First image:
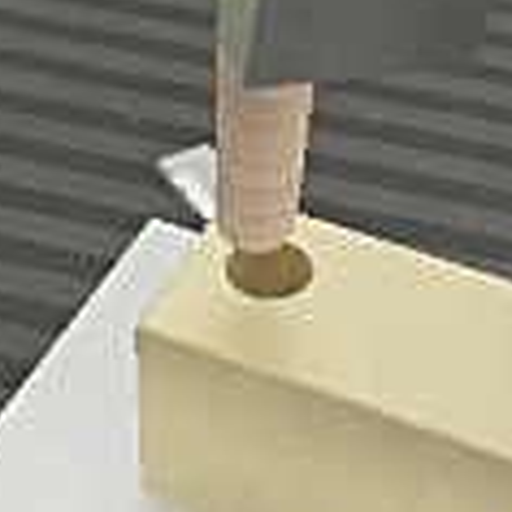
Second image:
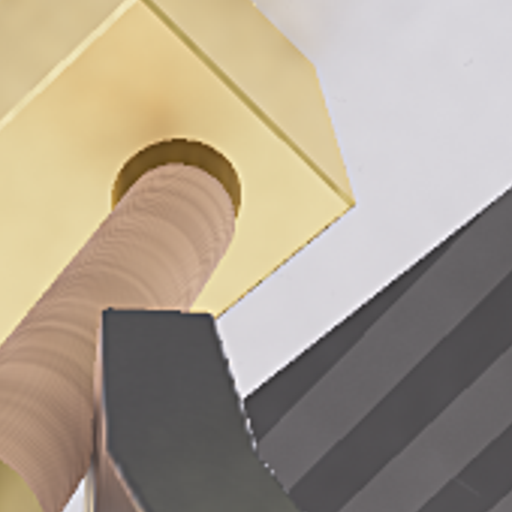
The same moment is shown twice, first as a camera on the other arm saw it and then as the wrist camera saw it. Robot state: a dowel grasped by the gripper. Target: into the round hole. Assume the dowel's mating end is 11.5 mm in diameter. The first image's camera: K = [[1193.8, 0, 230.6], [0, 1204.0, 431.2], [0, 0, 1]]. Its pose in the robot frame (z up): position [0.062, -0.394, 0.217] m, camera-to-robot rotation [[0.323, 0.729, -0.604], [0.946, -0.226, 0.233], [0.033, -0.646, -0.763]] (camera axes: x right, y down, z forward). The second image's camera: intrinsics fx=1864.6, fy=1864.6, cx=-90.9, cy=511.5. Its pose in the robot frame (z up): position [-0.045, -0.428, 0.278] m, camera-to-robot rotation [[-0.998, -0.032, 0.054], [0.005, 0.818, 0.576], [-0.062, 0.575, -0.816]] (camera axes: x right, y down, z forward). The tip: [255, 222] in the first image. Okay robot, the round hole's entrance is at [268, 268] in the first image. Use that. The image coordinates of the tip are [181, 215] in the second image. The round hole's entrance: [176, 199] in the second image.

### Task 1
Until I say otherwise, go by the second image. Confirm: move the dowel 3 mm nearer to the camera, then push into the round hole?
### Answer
Not yet. That move goes the wrong way. Tilt the dowel's back end 15° to the right and 10° further from the camera, pivoting on its tip. Move the dowel 3 mm further from the camera. Then push it straight in.
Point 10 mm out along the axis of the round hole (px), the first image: [272, 215]
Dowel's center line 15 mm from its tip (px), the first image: [259, 160]
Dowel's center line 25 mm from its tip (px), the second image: [117, 304]
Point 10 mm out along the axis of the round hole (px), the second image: [181, 242]
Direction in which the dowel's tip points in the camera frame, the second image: [0.35, -0.45, 0.82]
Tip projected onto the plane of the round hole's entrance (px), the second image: [176, 175]
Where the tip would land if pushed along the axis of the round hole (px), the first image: [252, 272]

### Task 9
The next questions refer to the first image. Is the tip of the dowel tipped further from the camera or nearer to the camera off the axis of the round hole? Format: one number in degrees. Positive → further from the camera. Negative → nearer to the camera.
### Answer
18

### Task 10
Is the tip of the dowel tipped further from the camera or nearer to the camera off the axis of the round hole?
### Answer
Further
